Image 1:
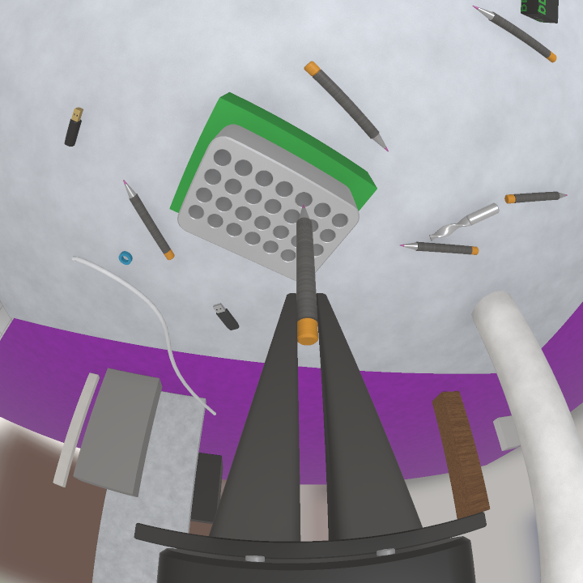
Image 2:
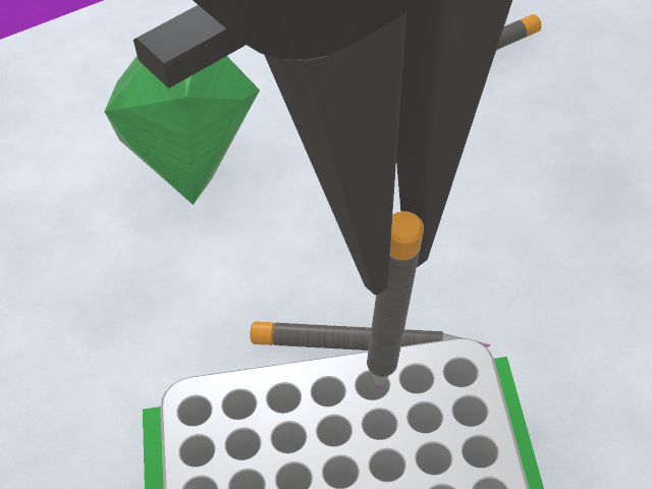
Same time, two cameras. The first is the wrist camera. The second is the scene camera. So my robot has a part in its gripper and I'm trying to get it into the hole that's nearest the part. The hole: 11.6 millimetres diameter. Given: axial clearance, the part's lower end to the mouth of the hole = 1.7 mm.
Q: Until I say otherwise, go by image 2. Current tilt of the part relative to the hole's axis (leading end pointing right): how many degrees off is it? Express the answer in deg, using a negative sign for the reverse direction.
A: -4.9
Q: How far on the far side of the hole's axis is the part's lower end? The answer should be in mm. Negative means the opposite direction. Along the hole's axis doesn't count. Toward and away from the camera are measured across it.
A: -2
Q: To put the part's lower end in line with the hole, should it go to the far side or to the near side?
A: Far side
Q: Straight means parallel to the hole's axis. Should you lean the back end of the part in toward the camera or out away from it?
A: away
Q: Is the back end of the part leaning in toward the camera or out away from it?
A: toward
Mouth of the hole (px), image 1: (303, 200)
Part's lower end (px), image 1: (303, 205)
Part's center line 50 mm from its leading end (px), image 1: (305, 256)
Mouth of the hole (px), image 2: (372, 384)
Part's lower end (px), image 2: (377, 387)
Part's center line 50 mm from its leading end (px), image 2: (389, 320)
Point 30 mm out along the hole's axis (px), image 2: (370, 336)
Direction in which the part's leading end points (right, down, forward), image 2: [-0.03, 0.52, 0.85]
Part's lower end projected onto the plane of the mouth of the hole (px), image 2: (378, 390)
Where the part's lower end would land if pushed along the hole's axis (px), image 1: (303, 204)
